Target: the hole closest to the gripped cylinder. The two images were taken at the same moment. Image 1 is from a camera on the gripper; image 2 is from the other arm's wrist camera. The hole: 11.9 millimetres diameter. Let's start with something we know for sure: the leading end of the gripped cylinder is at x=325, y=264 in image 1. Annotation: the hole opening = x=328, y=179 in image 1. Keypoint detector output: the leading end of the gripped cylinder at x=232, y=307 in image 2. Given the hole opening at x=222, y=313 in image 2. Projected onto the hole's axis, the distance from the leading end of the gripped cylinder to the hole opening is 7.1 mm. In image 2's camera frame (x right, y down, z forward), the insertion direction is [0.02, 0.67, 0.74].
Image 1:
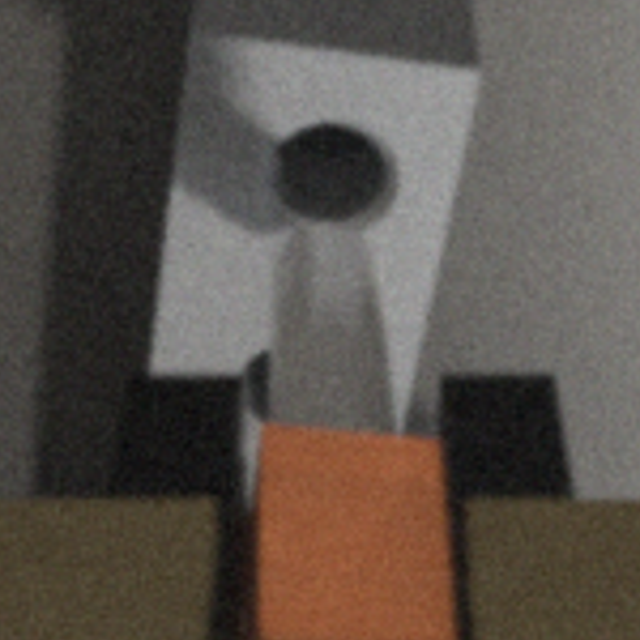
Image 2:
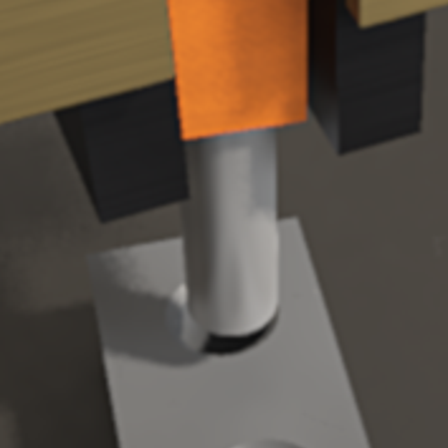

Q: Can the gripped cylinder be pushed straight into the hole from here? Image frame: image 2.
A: No. Move the gripped cylinder 1 mm left and 5 mm away from the camera. Then slide it straight in.
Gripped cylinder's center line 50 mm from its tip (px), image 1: x=343, y=632
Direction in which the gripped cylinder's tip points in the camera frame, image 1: [-0.03, -0.55, 0.83]
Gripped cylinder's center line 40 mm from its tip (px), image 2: x=221, y=47
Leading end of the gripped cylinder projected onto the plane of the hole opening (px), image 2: x=235, y=344
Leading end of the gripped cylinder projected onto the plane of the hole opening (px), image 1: x=326, y=226
